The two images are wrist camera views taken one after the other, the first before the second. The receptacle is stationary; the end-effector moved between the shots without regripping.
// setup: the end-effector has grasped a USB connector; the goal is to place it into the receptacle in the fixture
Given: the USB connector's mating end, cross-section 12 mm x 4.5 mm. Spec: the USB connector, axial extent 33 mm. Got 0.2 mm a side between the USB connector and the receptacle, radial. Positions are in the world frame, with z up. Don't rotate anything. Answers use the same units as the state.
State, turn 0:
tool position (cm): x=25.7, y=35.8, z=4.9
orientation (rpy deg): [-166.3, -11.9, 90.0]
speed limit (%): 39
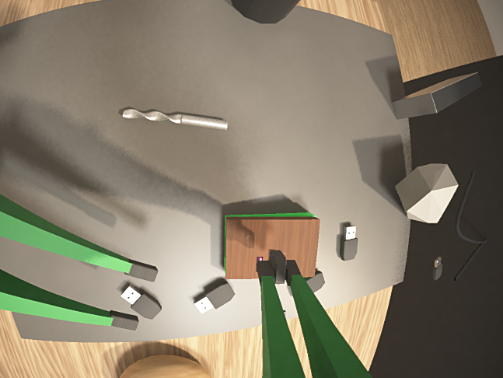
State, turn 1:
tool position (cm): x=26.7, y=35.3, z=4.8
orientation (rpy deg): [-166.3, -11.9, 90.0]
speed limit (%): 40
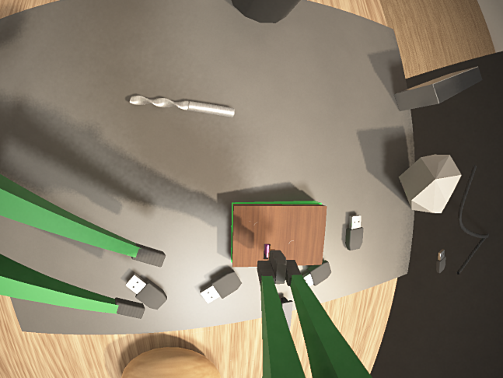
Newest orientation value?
[-166.3, -11.9, 90.0]
